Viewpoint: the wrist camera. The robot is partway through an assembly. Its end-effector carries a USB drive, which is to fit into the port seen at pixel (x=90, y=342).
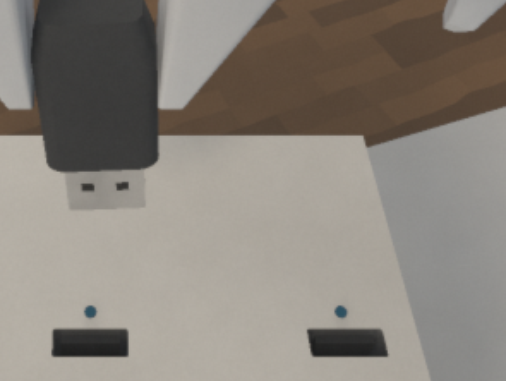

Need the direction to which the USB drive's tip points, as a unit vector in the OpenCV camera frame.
[0.06, 0.75, 0.66]
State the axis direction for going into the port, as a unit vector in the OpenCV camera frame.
[0.00, 0.69, 0.72]
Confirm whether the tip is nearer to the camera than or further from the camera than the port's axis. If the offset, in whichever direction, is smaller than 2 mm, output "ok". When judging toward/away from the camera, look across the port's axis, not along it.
Further
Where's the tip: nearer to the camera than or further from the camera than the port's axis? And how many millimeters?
Further, 16 mm
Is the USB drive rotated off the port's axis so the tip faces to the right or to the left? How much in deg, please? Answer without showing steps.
Right, 4 degrees
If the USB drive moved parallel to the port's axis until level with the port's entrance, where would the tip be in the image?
(106, 256)
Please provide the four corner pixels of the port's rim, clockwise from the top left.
(52, 328), (128, 328), (128, 357), (51, 357)
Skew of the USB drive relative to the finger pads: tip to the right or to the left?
Right
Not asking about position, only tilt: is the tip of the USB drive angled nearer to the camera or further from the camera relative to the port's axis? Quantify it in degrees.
Nearer, 5 degrees
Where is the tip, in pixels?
(107, 198)
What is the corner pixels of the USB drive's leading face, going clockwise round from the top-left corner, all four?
(69, 189), (144, 186), (145, 208), (68, 211)
